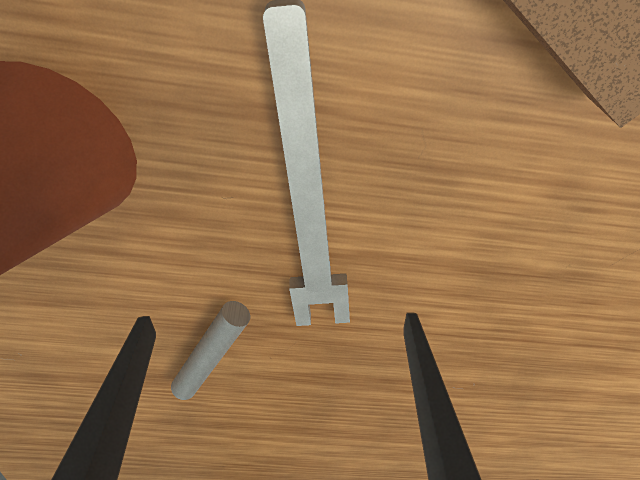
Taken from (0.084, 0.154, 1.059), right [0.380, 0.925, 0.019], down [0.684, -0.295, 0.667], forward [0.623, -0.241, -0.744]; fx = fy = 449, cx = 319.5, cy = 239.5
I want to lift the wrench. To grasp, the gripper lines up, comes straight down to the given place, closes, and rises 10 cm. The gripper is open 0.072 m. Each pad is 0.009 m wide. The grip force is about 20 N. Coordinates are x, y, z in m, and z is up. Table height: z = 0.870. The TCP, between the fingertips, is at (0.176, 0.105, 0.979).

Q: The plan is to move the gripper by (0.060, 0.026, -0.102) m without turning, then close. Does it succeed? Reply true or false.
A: false
